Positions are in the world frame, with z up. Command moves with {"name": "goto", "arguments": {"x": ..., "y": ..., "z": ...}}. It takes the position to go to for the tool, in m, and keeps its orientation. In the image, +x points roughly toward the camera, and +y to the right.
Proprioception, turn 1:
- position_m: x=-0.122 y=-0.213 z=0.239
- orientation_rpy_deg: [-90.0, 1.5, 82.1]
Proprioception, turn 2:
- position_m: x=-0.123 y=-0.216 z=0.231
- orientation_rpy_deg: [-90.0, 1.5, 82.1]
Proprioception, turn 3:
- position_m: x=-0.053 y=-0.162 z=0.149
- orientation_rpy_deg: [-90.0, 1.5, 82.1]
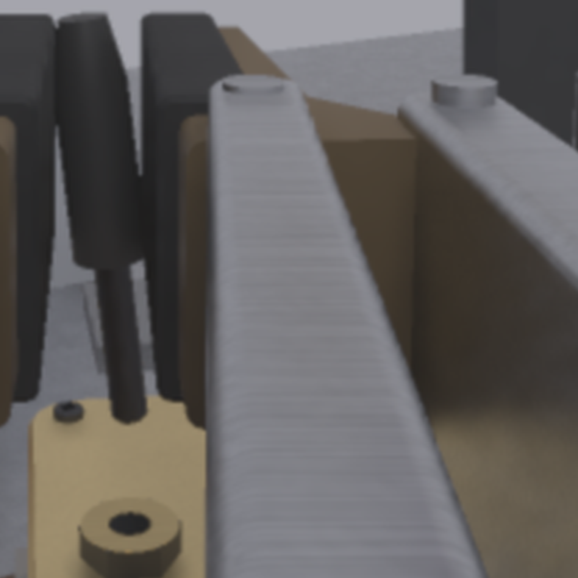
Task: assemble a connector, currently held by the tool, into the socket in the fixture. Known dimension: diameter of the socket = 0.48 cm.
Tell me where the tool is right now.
x=-0.053 y=-0.162 z=0.149
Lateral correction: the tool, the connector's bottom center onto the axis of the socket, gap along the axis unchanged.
{"name": "goto", "arguments": {"x": -0.053, "y": -0.162, "z": 0.149}}
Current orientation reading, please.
[-90.0, 1.5, 82.1]
